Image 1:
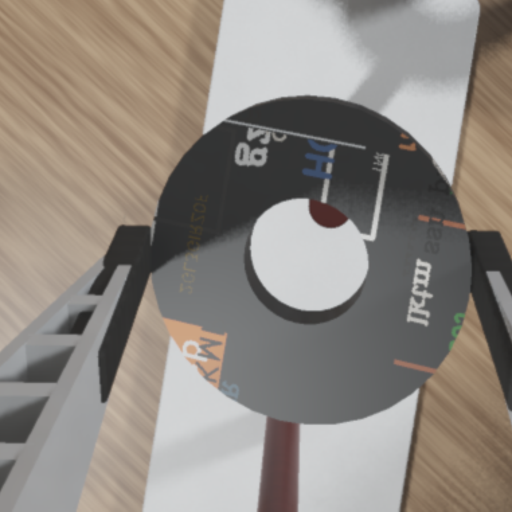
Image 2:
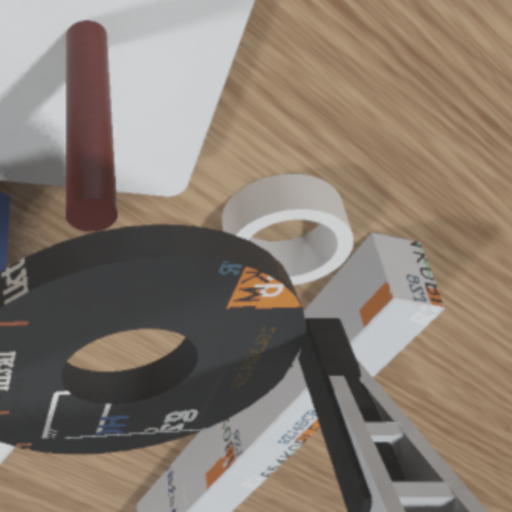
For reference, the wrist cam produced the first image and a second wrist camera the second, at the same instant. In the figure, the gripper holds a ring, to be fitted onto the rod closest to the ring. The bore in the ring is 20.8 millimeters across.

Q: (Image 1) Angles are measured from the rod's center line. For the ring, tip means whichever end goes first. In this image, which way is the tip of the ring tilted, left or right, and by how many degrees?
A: Right, 7 degrees
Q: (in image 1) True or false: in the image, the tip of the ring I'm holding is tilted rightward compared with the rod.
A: True
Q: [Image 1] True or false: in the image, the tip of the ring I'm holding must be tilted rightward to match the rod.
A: False
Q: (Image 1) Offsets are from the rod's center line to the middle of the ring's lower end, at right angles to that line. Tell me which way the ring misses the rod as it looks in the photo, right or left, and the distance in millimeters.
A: Left, 4.4 millimeters
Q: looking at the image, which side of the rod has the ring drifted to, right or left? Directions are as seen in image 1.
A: left
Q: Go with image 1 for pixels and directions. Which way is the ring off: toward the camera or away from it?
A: Away from the camera, 0.8 mm.
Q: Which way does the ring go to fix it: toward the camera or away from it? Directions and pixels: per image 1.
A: Toward the camera, 0.8 mm.
